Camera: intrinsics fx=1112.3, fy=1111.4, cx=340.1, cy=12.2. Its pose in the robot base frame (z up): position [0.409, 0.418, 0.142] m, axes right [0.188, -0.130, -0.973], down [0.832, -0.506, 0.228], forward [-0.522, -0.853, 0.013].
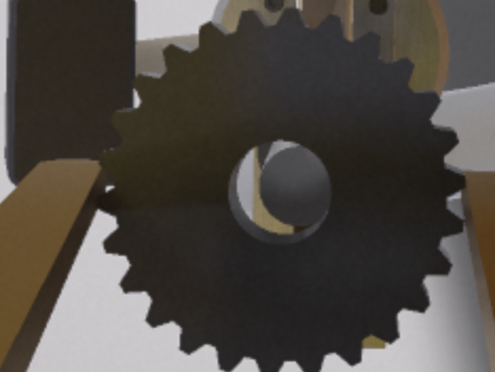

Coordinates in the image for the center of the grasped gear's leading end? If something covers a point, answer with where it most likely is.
(285, 184)
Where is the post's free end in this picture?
(299, 186)
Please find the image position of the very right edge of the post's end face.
(340, 186)
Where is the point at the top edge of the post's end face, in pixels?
(299, 146)
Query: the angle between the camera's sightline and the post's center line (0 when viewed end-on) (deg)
13
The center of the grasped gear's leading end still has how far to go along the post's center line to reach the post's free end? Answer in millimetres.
Hard to tell when looking along the axis: roughly 0 to 11 mm. A look from the side would settle it.
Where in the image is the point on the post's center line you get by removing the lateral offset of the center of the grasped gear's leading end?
(297, 195)
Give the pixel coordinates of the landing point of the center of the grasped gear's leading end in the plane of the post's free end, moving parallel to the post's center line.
(287, 175)
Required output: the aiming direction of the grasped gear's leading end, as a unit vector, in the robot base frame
[-0.48, -0.87, -0.01]
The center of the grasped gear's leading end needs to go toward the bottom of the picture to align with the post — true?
Yes
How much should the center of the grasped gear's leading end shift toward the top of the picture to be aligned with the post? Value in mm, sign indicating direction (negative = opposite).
-1.4
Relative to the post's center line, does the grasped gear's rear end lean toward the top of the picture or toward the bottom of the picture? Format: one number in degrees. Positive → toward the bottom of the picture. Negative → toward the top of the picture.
-6
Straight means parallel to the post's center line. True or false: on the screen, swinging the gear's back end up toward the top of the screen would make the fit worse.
True
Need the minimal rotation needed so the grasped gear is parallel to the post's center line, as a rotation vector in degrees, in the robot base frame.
[0, 0, -6]
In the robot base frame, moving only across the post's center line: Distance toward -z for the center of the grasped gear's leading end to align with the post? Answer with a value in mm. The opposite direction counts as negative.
1.2
